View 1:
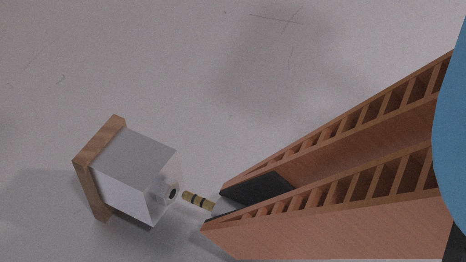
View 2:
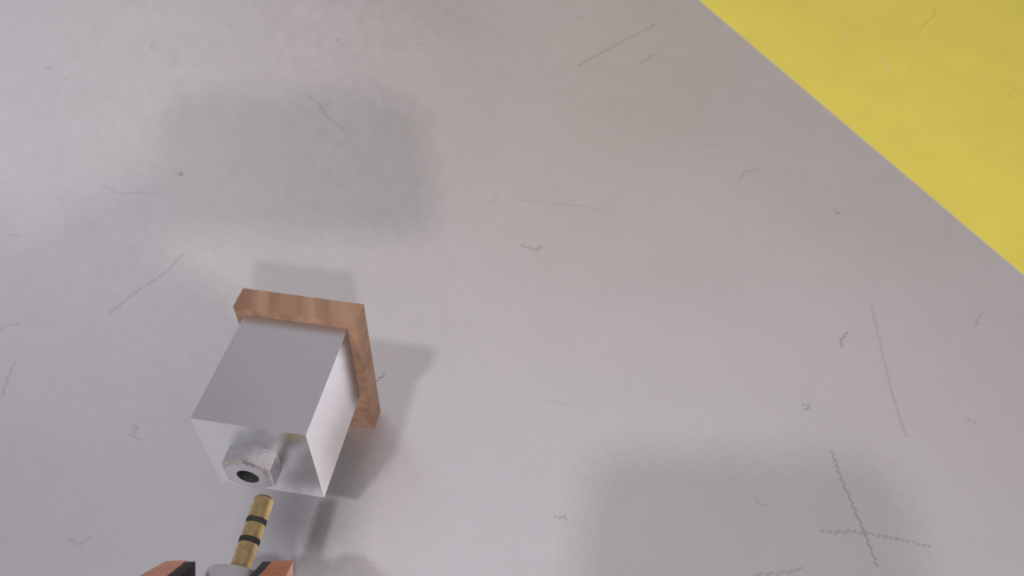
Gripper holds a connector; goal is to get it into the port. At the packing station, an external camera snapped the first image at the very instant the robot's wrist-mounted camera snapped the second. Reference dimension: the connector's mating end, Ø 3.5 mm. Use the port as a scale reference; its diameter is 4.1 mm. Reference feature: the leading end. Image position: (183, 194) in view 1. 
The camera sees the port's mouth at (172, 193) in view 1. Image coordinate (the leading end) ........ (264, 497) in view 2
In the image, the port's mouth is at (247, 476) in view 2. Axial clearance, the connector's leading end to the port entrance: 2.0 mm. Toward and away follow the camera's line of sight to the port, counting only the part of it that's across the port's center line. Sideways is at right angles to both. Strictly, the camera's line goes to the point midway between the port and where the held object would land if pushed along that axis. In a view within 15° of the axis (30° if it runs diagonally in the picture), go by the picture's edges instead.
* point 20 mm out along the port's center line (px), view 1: (220, 216)
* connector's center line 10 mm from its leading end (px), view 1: (207, 205)
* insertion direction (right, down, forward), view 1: [-0.85, -0.36, 0.39]
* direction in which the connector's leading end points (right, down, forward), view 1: [-0.87, -0.35, 0.35]
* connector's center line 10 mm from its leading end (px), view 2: (245, 552)
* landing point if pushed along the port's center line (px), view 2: (268, 487)
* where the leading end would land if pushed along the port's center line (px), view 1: (178, 192)

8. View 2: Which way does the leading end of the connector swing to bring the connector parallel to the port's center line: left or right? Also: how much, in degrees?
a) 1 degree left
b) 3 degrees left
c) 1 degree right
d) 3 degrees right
d

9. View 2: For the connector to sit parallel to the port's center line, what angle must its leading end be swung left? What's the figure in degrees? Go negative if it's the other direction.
-3

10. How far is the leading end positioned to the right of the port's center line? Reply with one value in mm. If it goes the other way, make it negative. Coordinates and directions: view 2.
4

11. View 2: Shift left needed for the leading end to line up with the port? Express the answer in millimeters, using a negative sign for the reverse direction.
4

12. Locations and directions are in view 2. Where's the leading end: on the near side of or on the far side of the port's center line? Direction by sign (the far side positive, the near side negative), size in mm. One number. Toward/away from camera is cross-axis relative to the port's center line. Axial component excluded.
1

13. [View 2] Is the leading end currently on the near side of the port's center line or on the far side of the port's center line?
far side

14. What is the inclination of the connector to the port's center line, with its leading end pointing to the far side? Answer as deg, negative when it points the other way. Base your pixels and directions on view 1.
-3

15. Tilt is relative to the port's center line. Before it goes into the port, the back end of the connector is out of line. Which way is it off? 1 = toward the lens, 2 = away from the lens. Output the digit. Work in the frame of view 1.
2
